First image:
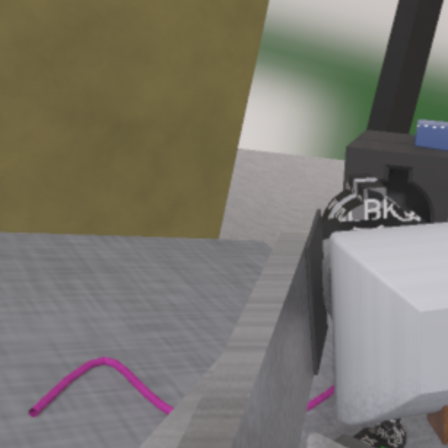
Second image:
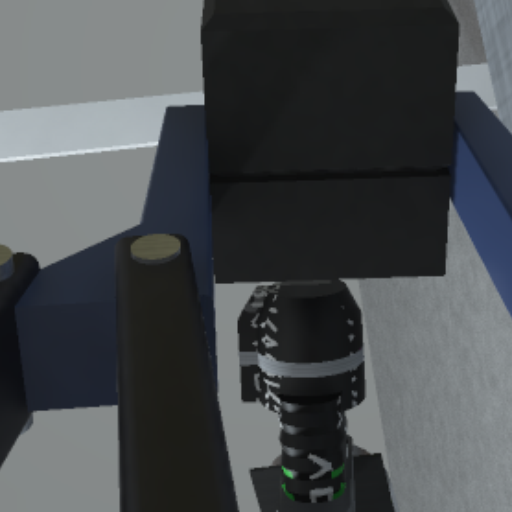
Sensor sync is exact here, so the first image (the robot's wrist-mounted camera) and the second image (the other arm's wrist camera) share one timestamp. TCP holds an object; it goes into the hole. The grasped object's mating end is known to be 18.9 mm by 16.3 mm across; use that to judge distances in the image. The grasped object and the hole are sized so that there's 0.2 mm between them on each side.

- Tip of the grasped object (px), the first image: (354, 219)
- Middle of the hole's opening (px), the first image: (394, 216)
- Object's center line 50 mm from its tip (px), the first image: (430, 304)
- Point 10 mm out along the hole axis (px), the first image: (390, 226)
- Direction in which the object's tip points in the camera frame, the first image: [-0.32, -0.27, 0.91]
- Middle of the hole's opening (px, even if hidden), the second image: (323, 226)
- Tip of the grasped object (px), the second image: (307, 286)
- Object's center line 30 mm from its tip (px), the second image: (317, 478)
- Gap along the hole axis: 15 mm
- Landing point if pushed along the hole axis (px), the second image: (306, 200)
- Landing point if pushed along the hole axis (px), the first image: (364, 204)

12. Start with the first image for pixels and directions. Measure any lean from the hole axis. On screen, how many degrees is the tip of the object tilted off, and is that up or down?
4°, up

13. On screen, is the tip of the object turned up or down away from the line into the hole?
up

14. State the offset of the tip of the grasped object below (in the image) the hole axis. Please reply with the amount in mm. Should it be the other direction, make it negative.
-3

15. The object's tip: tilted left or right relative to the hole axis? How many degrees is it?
Left, 22°

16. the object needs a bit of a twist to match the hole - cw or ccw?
cw

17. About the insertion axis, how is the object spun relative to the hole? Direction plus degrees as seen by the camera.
CCW 6°

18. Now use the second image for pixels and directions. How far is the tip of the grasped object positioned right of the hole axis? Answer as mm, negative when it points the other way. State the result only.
-2

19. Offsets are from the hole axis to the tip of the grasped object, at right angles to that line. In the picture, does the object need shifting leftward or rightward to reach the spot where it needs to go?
It needs shifting rightward.

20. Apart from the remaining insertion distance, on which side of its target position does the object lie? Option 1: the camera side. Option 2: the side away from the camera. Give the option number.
2
